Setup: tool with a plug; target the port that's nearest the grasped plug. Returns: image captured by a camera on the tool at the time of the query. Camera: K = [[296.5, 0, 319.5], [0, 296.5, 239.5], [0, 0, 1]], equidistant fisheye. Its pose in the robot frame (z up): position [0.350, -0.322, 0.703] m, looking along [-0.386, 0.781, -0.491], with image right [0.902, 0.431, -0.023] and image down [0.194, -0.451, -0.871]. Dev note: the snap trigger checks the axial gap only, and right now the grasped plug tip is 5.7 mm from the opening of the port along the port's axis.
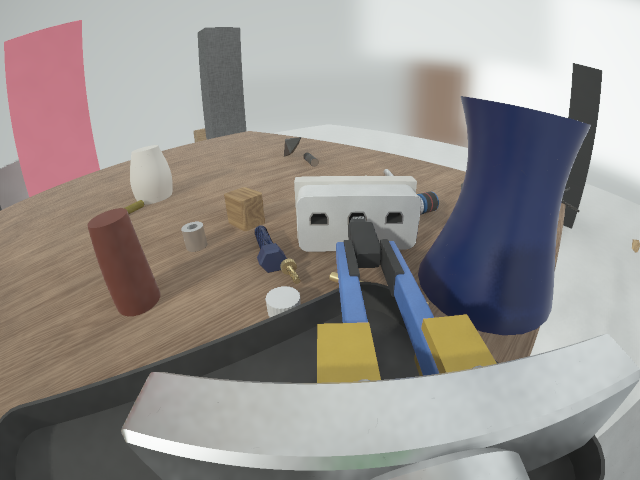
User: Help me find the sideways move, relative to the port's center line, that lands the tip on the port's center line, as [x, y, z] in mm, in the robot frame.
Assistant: [0.0, 0.0, 0.1]

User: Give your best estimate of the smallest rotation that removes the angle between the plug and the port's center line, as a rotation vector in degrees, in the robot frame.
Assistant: [0, 0, 0]

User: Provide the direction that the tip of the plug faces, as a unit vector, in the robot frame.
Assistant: [-0.43, 0.90, 0.00]

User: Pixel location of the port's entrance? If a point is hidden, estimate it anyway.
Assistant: (357, 218)

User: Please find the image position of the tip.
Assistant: (358, 221)

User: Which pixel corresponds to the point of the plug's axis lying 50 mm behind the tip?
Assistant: (367, 257)

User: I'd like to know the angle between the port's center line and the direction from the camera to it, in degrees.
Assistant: 26°

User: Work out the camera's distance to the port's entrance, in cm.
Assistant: 23.1 cm

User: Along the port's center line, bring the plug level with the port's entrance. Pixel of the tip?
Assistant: (357, 218)

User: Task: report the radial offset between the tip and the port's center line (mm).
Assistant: 0.2 mm
